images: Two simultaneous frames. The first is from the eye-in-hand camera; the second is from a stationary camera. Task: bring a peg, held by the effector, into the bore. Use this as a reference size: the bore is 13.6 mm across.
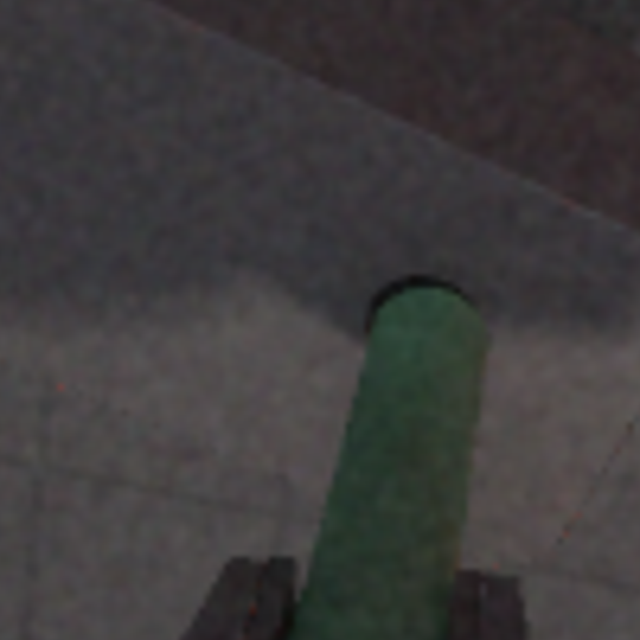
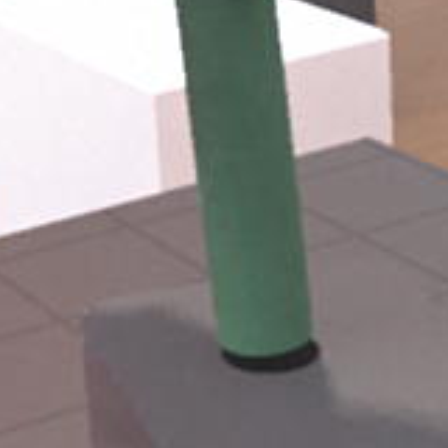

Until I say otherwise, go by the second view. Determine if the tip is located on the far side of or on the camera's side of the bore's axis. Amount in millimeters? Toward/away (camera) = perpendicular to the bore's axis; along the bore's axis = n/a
1 mm to the far side

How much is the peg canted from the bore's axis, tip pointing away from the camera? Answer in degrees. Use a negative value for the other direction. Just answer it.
1

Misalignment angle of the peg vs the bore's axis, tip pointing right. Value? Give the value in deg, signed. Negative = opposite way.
3

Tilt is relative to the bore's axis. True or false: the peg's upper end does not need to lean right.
false
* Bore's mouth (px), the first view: (423, 329)
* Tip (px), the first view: (430, 341)
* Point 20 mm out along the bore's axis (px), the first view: (400, 422)
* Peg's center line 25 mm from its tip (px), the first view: (407, 452)
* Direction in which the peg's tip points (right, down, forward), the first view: [-0.01, -0.47, 0.88]
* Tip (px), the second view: (265, 333)
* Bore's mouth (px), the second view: (271, 351)
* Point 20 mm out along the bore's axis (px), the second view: (263, 216)
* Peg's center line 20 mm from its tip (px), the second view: (249, 199)
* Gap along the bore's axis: 2 mm
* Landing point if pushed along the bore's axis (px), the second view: (266, 349)
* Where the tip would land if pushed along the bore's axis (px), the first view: (432, 330)
